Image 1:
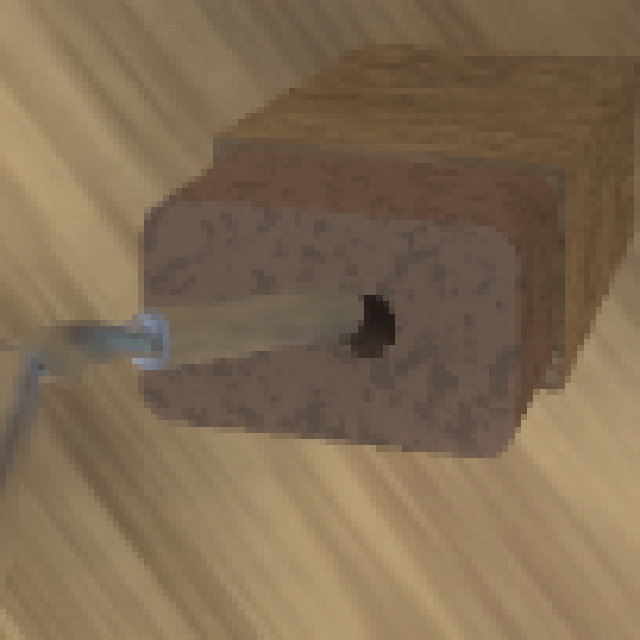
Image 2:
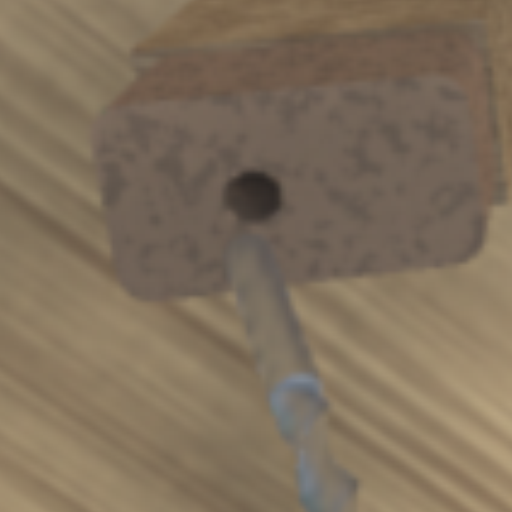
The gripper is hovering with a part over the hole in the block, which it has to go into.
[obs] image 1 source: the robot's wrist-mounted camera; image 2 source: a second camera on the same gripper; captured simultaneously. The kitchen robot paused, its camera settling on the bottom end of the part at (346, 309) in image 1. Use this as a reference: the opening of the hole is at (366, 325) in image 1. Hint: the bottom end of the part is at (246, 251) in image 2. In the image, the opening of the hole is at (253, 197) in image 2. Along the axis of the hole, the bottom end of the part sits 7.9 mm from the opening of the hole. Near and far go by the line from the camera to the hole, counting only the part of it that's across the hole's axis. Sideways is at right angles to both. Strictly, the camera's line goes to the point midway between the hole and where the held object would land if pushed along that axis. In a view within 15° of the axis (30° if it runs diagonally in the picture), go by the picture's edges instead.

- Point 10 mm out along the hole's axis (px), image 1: (341, 355)
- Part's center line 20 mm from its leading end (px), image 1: (234, 326)
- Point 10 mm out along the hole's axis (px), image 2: (236, 224)
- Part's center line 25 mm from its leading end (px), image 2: (283, 357)
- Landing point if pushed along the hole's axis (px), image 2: (260, 228)
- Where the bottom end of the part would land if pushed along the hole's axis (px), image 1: (366, 287)
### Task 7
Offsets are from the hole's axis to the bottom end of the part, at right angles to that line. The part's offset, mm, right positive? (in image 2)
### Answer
2.8 mm
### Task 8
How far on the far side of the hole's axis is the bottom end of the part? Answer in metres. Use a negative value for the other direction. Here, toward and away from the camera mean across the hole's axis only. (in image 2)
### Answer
0.0036
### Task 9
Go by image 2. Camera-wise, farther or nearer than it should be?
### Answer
Farther
